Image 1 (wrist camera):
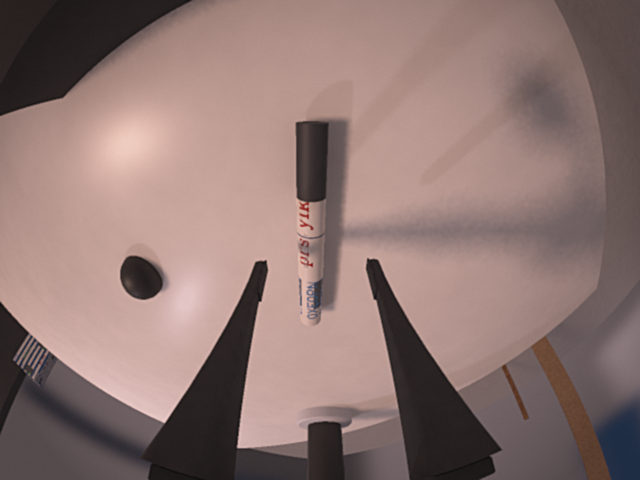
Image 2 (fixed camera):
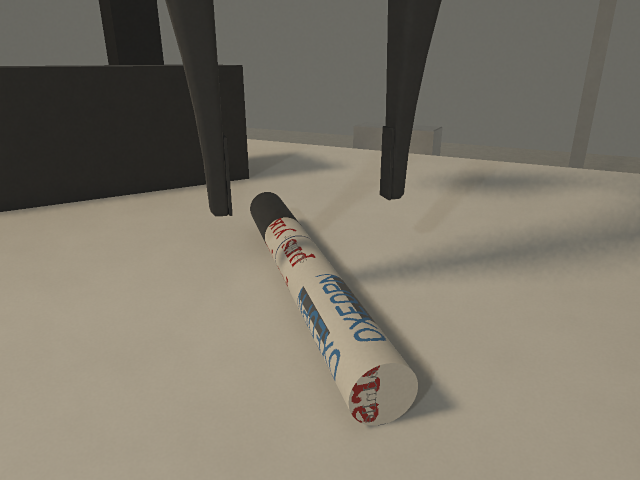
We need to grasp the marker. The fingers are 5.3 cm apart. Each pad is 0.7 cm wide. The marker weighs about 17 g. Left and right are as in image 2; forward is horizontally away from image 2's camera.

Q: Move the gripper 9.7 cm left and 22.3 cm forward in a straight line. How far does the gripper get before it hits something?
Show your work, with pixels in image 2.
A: Path of the gripper's tip: [311, 204] to [191, 122]
Height above the table: 3.0 cm to 3.0 cm
After 14.7 cm, a finger hits the box at [146, 66].
Answer: About 14.7 cm
